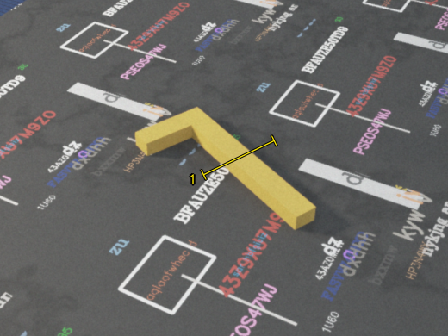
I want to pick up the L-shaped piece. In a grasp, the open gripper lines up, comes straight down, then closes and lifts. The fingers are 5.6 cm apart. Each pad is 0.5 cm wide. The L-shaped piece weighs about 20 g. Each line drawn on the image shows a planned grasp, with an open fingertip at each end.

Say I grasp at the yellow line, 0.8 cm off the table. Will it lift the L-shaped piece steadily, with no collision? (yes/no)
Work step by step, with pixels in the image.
Open fingertips: (203, 174) and (274, 140)
Way in: clear.
The fingers overlap it by 0.3 cm from their tips.
Width at the pads: 1.4 cm
Once gripped, the pads press on it head-on.
Weight: about 20 g
Center of mass: (224, 156), 1.0 cm horizontally from the middle of where it's gripped
The pads can hold that.
Answer: yes
